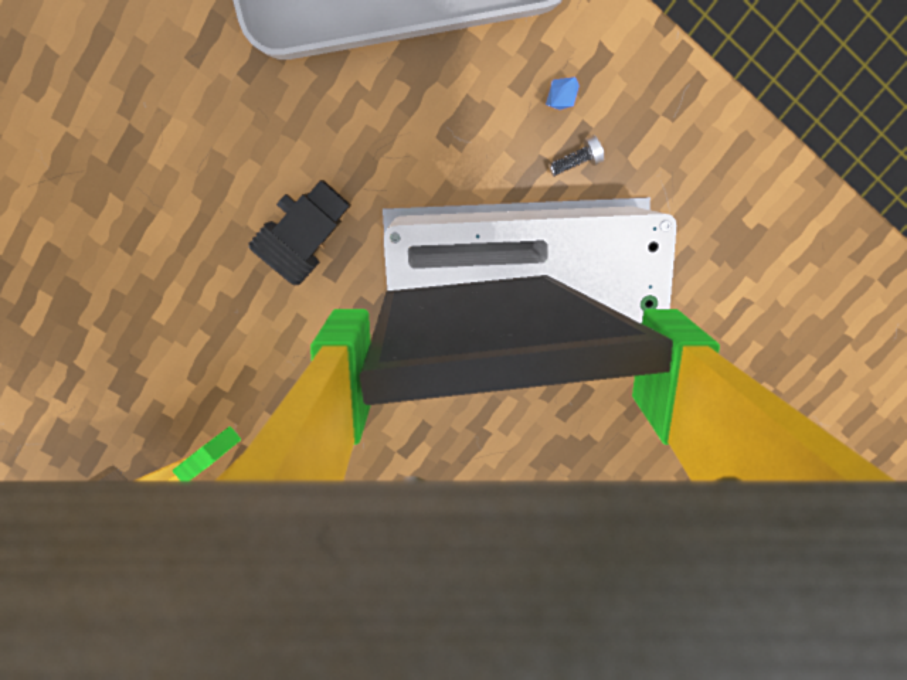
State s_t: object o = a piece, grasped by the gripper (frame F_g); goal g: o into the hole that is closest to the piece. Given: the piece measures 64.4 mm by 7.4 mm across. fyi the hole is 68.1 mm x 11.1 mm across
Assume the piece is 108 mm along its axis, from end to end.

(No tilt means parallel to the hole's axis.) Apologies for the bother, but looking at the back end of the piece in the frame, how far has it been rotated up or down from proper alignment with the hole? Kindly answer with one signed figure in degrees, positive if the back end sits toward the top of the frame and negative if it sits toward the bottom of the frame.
+4.4°
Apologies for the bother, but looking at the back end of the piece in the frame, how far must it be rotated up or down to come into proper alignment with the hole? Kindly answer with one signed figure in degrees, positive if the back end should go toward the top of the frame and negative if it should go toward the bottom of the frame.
-4.4°
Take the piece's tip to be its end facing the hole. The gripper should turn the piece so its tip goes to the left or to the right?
So the tip goes to the right.
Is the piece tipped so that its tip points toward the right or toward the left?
Its tip points toward the left.
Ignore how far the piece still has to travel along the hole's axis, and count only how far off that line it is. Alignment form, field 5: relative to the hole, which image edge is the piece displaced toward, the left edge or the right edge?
Left edge
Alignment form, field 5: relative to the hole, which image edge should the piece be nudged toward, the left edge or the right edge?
Right edge
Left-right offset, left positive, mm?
7.9 mm
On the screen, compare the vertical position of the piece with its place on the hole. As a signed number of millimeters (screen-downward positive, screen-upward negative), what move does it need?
-5.4 mm
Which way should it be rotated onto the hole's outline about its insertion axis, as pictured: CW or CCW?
CW
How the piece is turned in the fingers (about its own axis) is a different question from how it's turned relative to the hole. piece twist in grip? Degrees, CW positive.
-5.2°
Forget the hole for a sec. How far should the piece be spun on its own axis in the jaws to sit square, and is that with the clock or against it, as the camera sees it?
5.2 degrees with the clock
